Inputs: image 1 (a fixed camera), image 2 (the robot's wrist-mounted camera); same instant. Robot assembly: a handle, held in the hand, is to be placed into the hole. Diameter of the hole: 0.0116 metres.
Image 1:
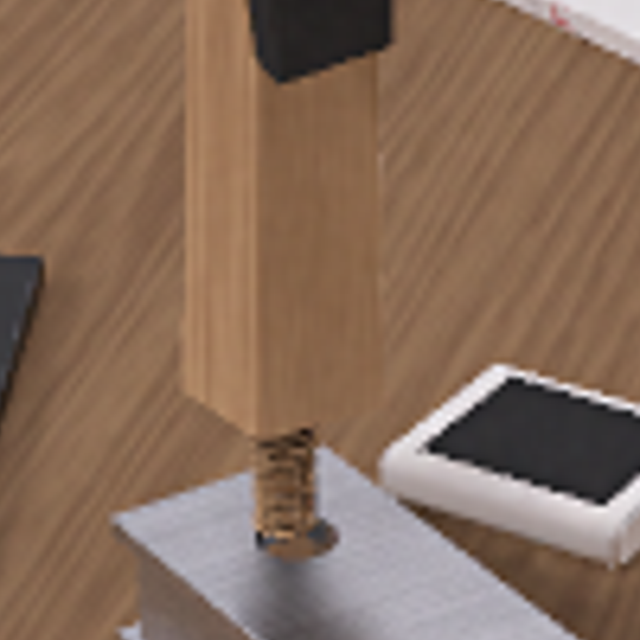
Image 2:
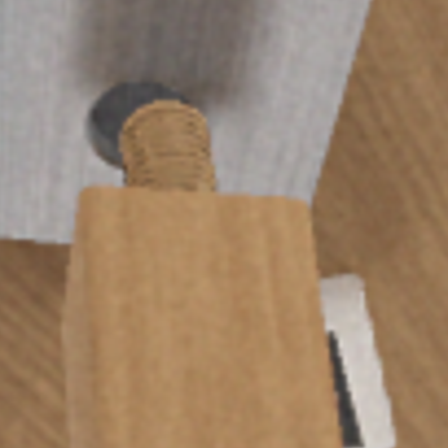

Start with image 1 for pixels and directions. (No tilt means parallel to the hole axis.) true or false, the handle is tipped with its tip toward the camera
true
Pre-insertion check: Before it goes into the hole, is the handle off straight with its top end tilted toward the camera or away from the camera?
Its top end is tilted 5° away from the camera.
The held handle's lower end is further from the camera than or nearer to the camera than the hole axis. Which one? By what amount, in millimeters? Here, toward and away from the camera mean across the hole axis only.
further, 2 mm
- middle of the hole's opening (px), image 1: (297, 537)
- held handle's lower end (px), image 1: (285, 524)
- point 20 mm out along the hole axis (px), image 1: (294, 419)
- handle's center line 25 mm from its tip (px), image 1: (283, 368)
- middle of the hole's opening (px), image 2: (142, 128)
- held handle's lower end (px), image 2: (165, 134)
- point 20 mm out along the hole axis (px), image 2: (143, 252)
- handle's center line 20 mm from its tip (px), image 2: (179, 268)
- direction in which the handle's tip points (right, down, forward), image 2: [-0.08, -0.85, 0.52]
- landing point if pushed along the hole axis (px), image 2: (164, 126)
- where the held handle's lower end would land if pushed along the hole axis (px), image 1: (285, 531)
